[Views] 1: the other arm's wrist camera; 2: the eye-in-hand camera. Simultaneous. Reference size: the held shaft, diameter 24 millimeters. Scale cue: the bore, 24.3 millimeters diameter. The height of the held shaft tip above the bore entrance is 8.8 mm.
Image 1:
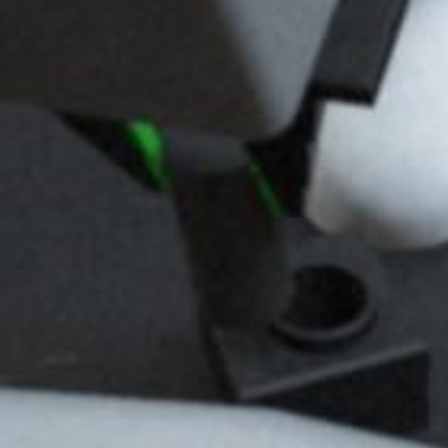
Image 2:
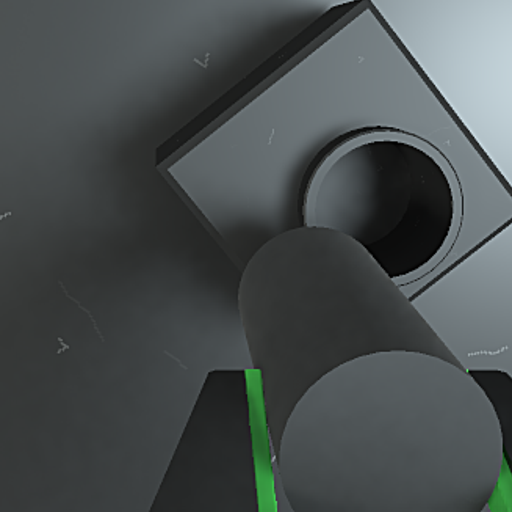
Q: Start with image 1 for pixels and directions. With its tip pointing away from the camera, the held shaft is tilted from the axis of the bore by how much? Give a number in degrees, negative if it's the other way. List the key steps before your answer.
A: If it were straight, the held shaft would be seen about 47° from end-on
It's seen about 44° from end-on
Its back end leans 47 - 44 = 3° towards the camera, so its tip points away from the camera
Answer: 3
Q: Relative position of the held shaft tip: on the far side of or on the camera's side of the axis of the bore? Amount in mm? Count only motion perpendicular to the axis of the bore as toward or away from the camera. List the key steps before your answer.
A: Image 1: tip at [243, 293], bore at [319, 297]
Image 2: tip at [310, 297], bore at [384, 210]
Let g be the gap along the axis, d the offset away from image 1's camera, and s the offset to the right in image 1
s ≈ -18.4 mm
In image 1 it looks 2.2 mm out along the axis: 0.73 g + 0.69 d + 0.03 s = 2.2
In image 2 it looks -1.6 mm out along the axis: 0.32 g - 0.82 d + 0.48 s = -1.6
Solving: g = 8.8 mm, d = -5.4 mm
Answer: 5.4 mm to the camera's side
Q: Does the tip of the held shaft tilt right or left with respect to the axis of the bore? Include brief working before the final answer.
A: Tip at [243, 293]
30 mm back along its center line: [227, 201]
If it were straight, that would be at [231, 195]
The difference has a component of 4.3 px left
At about 4.48 px/mm, that's 4.3 / 4.48 = 1.0 mm
Its back end leans asin(1.0 / 30) = 2° that way, so its tip points right
Answer: right
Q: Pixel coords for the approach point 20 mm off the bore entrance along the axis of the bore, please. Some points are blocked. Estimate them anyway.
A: [315, 236]
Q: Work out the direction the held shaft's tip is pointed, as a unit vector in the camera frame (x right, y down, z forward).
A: [0.07, 0.72, 0.69]
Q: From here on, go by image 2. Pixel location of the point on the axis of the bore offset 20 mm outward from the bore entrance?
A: [420, 234]
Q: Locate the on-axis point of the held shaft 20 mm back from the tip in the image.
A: [335, 346]
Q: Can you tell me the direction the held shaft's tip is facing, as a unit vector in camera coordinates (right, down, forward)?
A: [-0.03, -0.18, 0.98]
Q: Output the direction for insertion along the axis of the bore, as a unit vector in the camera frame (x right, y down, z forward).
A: [-0.03, -0.11, 0.99]
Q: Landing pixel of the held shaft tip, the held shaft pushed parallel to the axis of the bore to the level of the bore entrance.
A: [301, 282]
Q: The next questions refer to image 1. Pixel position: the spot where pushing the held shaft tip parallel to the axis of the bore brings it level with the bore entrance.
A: [247, 319]
